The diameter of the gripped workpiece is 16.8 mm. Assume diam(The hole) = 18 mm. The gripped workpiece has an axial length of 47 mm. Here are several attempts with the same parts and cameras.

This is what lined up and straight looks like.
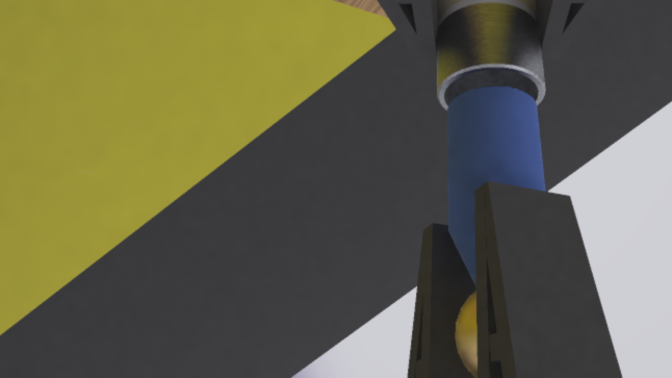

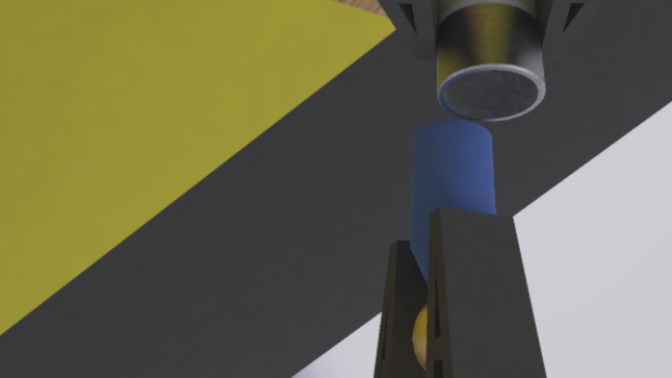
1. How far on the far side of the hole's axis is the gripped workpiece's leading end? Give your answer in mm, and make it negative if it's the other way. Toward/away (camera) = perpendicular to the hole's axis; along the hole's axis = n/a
16.0

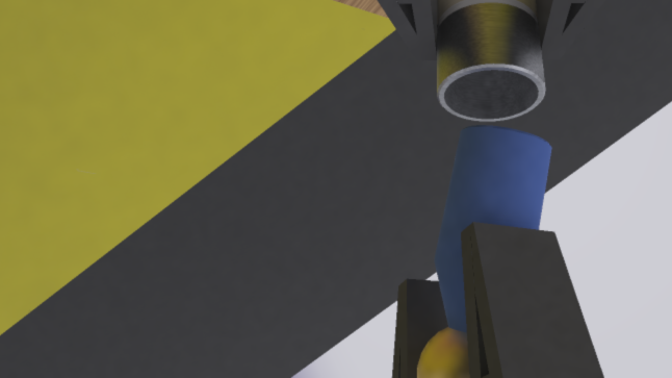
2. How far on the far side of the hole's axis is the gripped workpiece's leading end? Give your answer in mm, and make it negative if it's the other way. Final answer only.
-0.3

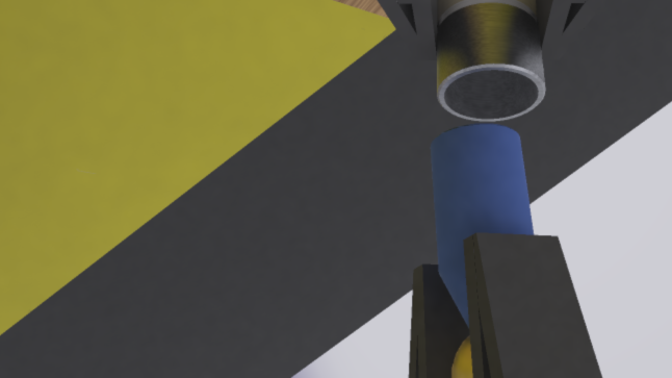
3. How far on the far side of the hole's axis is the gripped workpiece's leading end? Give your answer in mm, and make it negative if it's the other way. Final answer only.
2.7

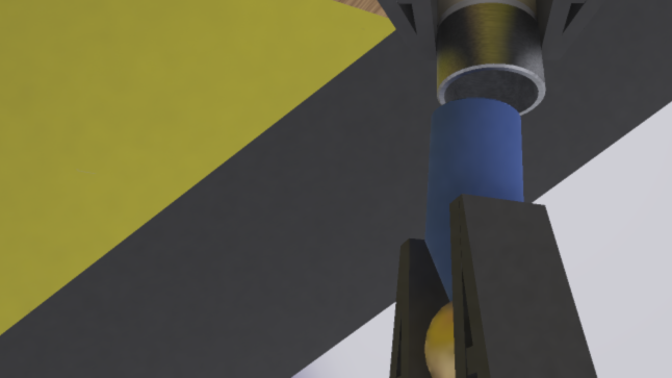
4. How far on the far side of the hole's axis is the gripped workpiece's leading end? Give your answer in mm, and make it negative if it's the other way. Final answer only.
0.7

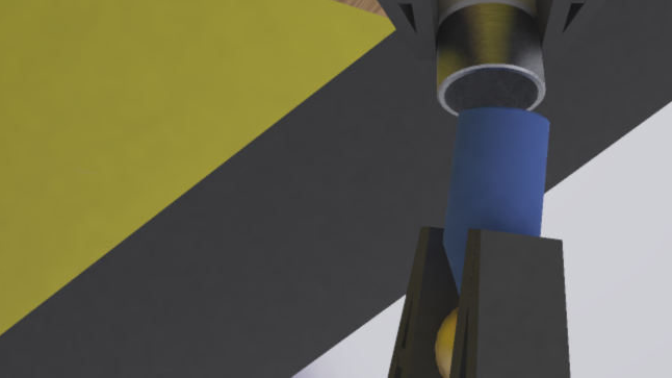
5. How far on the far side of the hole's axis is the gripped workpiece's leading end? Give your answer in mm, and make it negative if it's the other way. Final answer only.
-1.3

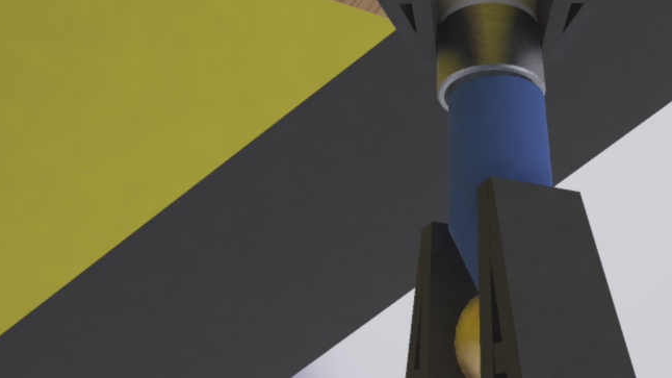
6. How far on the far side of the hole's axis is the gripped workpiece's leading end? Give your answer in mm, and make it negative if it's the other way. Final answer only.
-6.9

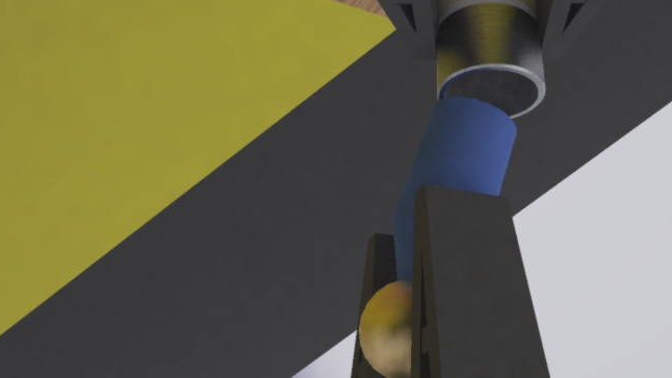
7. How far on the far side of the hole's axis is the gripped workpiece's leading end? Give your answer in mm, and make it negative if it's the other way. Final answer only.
3.9
